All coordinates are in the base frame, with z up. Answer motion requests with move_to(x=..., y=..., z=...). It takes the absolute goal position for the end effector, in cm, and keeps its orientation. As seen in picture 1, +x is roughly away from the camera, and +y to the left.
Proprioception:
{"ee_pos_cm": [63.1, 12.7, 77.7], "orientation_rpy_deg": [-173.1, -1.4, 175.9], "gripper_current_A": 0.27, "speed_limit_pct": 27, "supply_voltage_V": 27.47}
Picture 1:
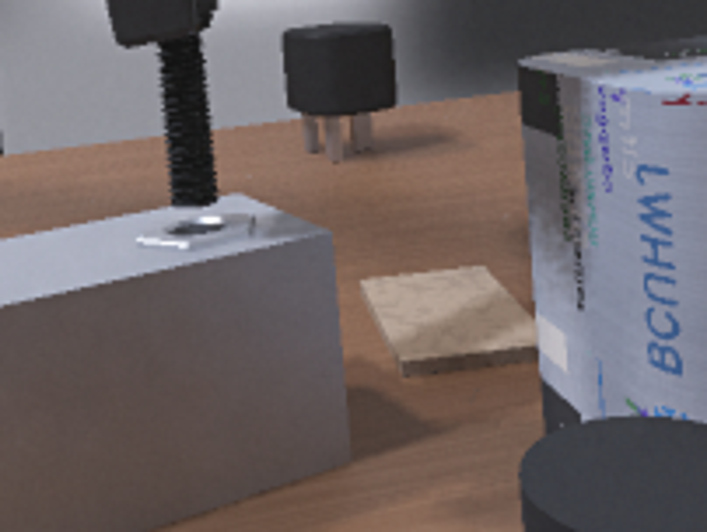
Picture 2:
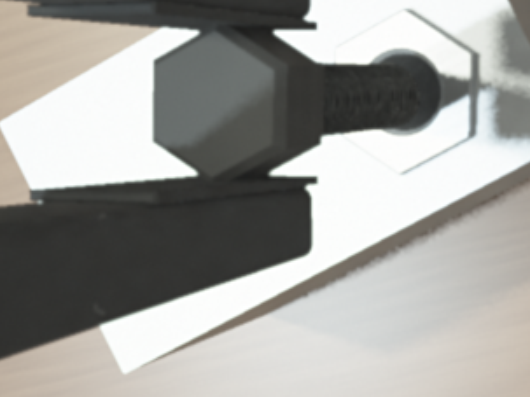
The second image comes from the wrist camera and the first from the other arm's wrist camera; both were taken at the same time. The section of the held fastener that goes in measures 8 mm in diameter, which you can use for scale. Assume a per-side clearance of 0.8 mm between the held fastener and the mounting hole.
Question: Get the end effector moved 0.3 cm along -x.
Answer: move_to(x=62.8, y=12.7, z=77.7)
